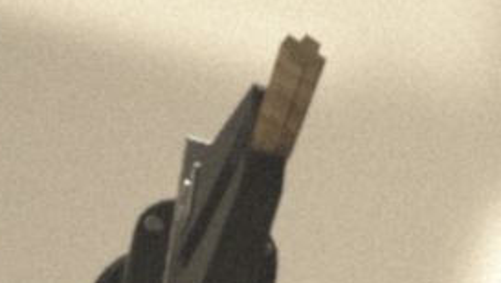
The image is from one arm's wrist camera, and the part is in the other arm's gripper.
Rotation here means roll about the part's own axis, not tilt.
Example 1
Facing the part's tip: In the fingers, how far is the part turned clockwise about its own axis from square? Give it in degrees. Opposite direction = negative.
+22
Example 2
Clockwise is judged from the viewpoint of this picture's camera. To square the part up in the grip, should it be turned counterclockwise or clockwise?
counterclockwise
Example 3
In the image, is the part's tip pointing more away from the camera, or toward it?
toward
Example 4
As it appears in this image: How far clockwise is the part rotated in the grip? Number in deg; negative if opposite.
+22
